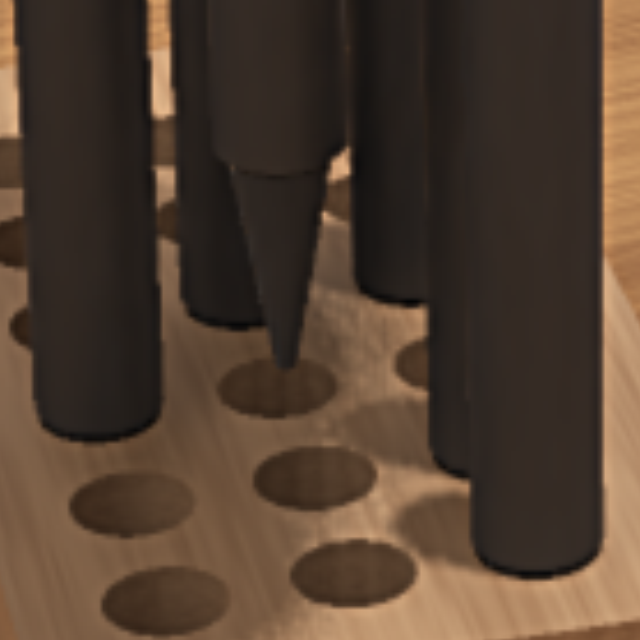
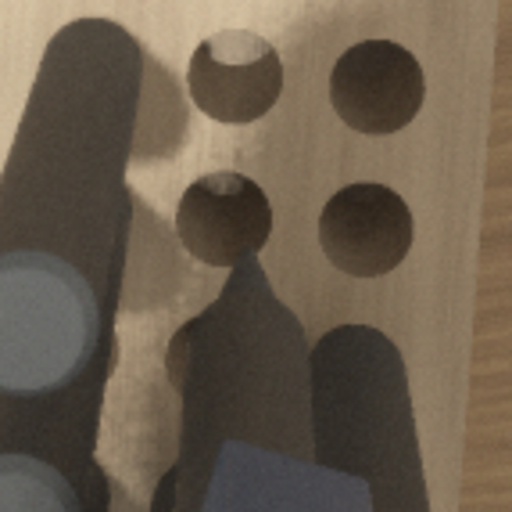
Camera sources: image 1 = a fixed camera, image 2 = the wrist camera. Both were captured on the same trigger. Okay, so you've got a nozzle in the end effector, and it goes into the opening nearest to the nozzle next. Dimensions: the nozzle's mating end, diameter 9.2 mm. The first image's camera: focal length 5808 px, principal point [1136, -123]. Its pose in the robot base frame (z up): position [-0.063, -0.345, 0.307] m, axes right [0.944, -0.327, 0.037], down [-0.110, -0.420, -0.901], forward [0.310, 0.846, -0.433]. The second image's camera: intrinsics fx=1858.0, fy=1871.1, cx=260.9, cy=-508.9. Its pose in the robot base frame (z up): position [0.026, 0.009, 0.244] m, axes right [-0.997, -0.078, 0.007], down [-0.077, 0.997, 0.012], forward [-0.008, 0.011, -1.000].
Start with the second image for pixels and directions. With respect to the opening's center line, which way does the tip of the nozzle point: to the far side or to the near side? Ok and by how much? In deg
Far side, 1°
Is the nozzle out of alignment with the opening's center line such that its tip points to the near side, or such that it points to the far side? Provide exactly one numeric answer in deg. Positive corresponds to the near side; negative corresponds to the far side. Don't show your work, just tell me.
-1
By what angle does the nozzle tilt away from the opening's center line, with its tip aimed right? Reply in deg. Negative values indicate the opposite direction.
0
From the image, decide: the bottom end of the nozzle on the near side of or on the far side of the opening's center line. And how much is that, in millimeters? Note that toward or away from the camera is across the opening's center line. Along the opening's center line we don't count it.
Near side, 1.3 mm
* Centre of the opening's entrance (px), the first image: [315, 477]
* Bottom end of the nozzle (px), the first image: [286, 364]
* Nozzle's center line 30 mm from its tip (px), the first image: [278, 62]
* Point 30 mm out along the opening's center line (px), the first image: [306, 181]
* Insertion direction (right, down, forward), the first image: [-0.04, 0.90, 0.43]
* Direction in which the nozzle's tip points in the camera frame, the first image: [-0.04, 0.90, 0.44]
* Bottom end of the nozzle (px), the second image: [247, 255]
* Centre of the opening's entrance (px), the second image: [224, 219]
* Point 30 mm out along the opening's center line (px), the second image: [220, 342]
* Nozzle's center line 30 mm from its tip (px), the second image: [247, 391]
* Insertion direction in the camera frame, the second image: [-0.01, -0.01, 1.00]
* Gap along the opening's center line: 12.9 mm
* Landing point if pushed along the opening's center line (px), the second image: [247, 207]
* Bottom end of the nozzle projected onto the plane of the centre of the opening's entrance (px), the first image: [289, 490]
